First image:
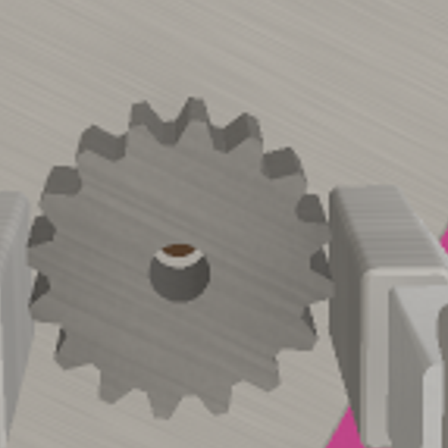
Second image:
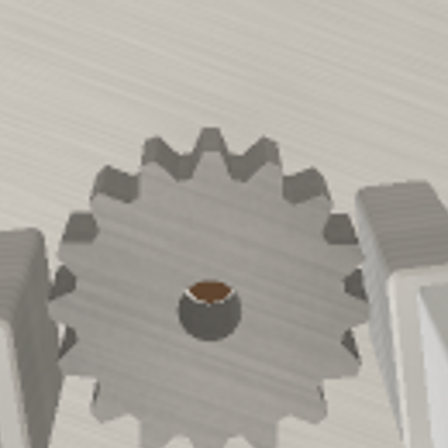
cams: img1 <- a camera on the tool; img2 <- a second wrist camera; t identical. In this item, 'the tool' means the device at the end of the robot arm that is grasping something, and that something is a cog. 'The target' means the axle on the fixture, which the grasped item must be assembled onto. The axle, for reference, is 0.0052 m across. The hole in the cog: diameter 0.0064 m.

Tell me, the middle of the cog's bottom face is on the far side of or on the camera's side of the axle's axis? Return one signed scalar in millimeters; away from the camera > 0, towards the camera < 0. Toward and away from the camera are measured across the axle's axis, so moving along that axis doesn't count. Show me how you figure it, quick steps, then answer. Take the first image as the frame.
The first image: leading end at (179, 240), axle at (178, 235)
The second image: leading end at (209, 275), axle at (210, 279)
Let g be the gap along the axis, d the offset away from the first image's camera, and s the offset to the right in the first image
s ≈ 0.1 mm
In the first image it looks 0.6 mm out along the axis: 0.27 g + 0.96 d = 0.6
In the second image it looks -0.5 mm out along the axis: 0.29 g - 0.95 d + 0.1 s = -0.5
Solving: g = 0.2 mm, d = 0.6 mm
So: +0.6
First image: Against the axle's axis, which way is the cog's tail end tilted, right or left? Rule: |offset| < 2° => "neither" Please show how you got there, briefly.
Leading end at (179, 240)
10 mm back along its center line: (179, 266)
If it were straight, that would be at (179, 266)
The difference has a component of 0.0 px left
At about 9.48 px/mm, that's 0.0 / 9.48 = 0.0 mm
Its tail end leans asin(0.0 / 10) = 0° that way
So: neither
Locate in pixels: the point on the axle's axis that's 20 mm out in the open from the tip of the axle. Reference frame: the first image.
(178, 290)
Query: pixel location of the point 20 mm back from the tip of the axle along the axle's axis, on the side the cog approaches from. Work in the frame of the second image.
(212, 339)
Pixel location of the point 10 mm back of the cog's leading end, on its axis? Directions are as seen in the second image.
(209, 303)
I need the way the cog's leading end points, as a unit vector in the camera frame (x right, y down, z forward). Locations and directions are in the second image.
[0.00, -0.22, 0.97]
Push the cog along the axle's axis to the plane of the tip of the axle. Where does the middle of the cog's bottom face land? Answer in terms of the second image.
(209, 275)
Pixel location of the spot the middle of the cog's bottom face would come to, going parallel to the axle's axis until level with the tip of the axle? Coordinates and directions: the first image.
(179, 239)
